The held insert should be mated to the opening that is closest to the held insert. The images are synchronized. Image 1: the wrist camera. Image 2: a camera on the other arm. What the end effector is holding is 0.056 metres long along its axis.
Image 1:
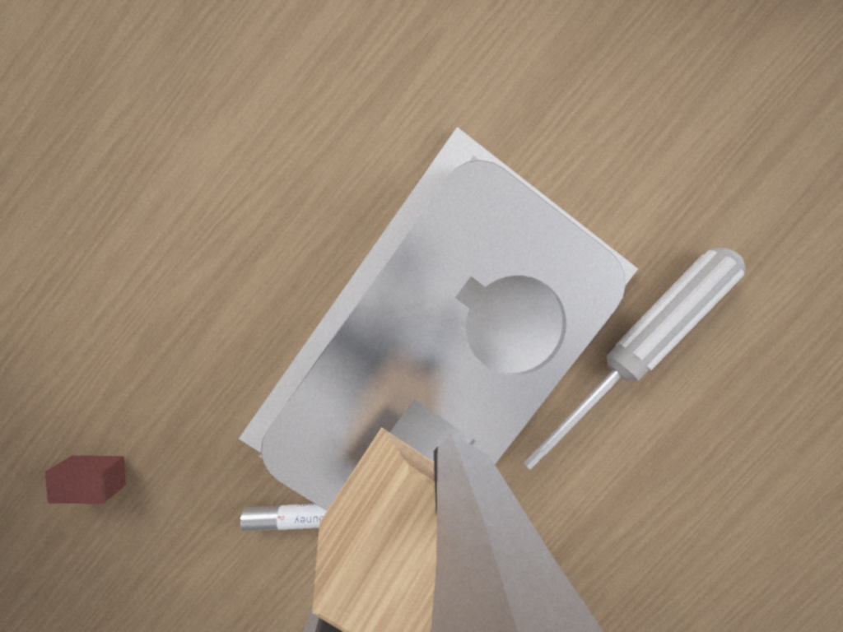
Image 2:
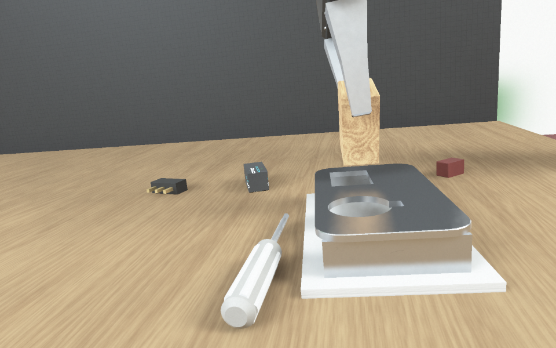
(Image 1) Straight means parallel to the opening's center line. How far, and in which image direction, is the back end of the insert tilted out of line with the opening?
9° to the right
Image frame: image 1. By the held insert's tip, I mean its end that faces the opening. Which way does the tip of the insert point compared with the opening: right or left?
Left
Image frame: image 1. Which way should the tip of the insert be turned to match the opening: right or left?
Right
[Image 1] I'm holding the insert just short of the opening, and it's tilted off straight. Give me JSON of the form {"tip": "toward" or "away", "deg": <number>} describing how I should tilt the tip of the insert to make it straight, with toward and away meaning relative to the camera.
{"tip": "toward", "deg": 14}
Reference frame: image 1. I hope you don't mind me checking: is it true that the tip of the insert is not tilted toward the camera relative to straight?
Yes
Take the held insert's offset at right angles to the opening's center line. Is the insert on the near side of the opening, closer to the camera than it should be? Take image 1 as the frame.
No
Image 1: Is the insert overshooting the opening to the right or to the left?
left
